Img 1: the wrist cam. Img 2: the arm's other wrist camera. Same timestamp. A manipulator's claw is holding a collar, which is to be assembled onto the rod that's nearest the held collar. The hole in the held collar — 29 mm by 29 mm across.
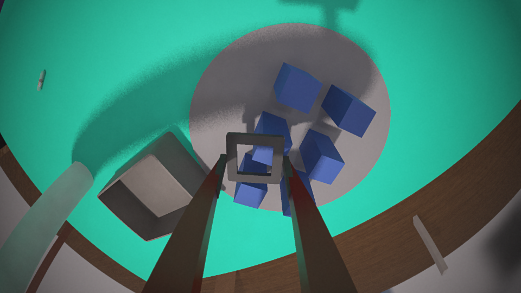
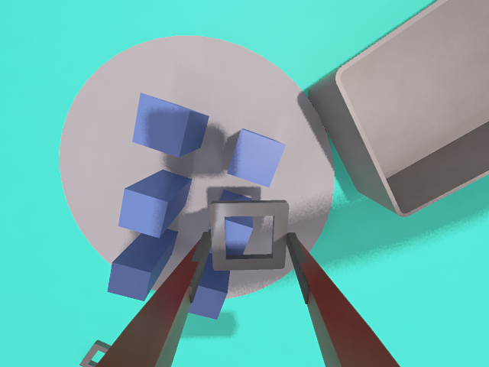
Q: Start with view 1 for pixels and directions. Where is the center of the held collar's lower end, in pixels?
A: (254, 158)
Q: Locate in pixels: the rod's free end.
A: (271, 152)
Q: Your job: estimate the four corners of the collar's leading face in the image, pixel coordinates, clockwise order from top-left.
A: (226, 131), (284, 134), (279, 181), (228, 177)
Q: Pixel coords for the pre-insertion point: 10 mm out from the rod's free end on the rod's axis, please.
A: (272, 158)
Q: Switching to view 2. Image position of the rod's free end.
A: (227, 239)
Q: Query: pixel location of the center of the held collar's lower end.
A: (249, 234)
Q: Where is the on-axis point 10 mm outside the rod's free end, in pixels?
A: (225, 248)
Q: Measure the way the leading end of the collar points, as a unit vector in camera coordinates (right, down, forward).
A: [-0.04, -0.30, 0.95]
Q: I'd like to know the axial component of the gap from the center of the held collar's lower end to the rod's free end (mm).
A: 2.2 mm
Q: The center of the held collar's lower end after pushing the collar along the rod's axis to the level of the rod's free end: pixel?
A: (249, 232)
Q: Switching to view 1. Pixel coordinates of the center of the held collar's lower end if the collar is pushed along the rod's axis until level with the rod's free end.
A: (254, 156)
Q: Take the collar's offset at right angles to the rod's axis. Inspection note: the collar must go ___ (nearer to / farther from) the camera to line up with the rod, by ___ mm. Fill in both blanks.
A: Nearer to, 4.2 mm
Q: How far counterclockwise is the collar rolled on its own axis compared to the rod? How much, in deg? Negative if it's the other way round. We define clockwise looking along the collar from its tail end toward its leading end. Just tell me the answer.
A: +19
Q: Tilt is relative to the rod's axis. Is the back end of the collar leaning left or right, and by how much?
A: Left, 2°
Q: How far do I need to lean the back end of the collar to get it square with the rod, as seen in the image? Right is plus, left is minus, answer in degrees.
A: 2°
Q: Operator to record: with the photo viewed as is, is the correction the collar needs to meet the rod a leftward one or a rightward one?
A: Rightward
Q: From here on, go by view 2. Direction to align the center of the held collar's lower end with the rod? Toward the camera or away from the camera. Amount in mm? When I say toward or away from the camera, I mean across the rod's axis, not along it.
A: away, 6.2 mm
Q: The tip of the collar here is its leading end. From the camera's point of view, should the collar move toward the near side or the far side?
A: Toward the far side.
